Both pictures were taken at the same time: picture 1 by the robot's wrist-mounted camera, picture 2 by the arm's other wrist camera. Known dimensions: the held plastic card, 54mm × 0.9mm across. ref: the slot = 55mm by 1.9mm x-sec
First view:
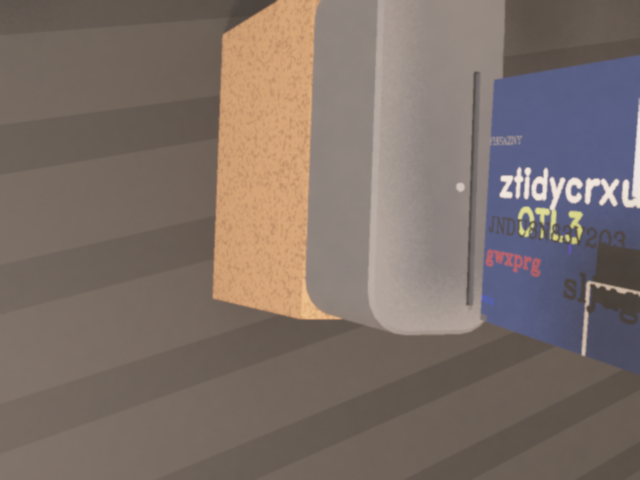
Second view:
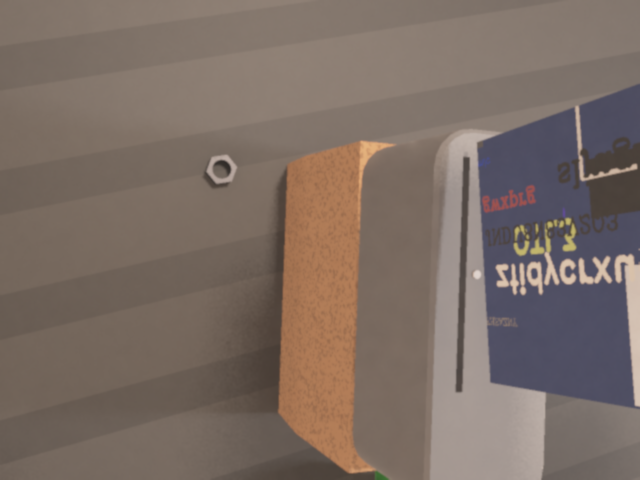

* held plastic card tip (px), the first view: [488, 201]
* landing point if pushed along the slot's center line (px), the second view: [466, 259]
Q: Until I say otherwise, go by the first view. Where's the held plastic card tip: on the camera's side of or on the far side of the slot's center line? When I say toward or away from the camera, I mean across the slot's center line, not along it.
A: camera's side
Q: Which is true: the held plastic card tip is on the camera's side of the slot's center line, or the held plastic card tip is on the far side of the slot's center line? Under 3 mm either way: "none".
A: none
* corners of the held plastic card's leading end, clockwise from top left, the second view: [476, 148], [479, 148], [492, 376], [489, 376]
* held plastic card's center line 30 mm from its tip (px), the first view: [587, 210]
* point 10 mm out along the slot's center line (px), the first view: [500, 185]
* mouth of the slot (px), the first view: [473, 188]
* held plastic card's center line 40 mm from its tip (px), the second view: [623, 248]
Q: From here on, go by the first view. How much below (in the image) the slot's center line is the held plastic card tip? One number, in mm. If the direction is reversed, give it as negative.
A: 3.3
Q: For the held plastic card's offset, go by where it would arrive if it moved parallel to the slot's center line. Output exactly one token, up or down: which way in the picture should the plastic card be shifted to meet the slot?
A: up
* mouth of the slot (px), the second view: [462, 274]
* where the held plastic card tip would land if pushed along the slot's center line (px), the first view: [469, 202]
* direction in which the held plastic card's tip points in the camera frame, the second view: [-0.37, 0.09, 0.92]
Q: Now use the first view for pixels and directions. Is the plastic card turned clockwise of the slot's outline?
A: No.
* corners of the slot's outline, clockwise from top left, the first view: [473, 73], [480, 74], [473, 303], [466, 303]
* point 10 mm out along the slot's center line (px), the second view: [489, 276]
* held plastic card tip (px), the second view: [484, 260]
